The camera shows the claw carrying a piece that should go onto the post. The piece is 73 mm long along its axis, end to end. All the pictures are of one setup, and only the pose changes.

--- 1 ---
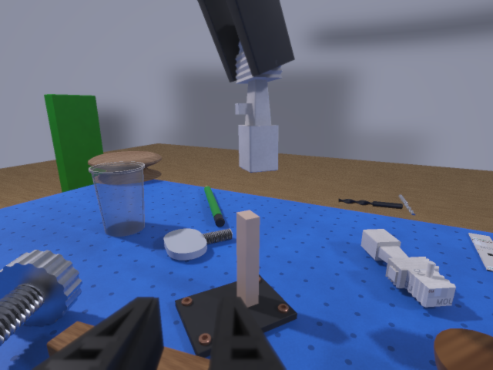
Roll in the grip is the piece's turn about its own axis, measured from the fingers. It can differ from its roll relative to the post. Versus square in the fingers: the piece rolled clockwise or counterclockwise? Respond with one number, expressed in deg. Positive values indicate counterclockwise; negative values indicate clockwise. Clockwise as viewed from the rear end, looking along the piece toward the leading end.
0
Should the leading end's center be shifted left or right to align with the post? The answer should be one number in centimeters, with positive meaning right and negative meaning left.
-0.50

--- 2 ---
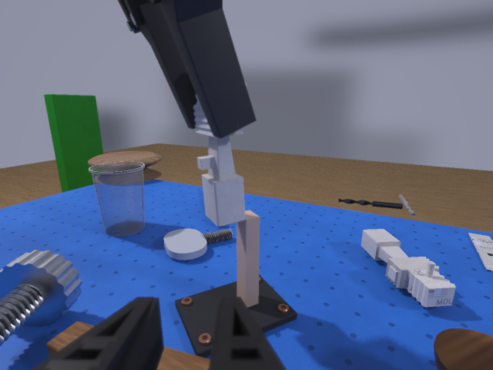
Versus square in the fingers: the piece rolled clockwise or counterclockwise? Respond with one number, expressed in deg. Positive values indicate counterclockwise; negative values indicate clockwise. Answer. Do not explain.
0
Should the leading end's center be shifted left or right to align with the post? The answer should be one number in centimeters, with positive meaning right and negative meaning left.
1.18

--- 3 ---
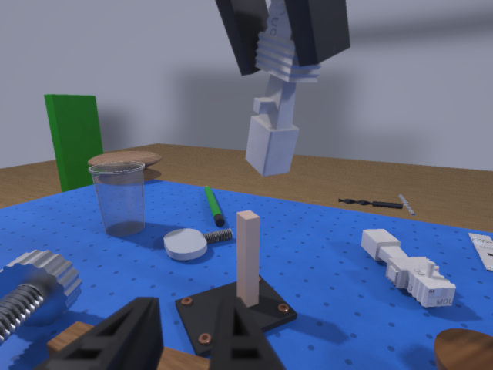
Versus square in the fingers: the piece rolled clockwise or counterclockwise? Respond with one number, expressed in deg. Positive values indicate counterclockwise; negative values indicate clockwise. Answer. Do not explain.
-5
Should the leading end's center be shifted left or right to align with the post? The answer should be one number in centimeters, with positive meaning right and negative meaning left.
-0.92

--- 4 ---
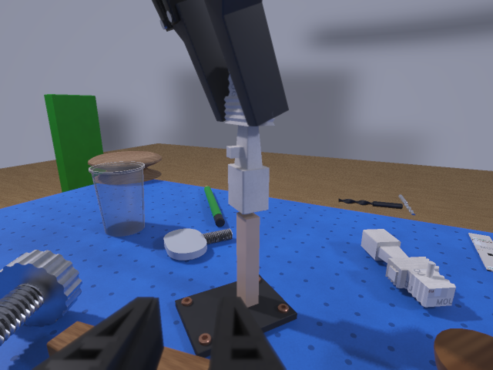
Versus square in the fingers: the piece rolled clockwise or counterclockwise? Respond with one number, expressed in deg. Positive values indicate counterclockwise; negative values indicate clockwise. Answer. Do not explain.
0
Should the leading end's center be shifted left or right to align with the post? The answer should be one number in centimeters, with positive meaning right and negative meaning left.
0.00

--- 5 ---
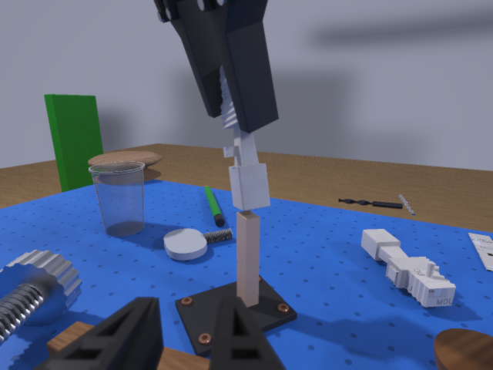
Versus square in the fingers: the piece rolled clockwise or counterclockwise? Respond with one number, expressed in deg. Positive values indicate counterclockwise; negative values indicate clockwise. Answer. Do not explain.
-11
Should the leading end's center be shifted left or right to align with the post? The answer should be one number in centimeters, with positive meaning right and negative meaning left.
-0.17

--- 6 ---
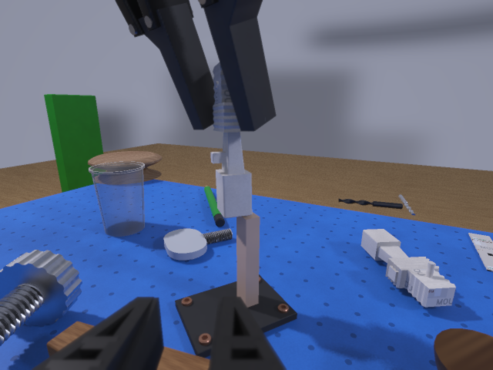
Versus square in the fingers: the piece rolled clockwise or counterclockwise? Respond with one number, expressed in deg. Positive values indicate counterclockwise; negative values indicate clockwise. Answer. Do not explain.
-30
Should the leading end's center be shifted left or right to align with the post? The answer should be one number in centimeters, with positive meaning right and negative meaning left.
0.73
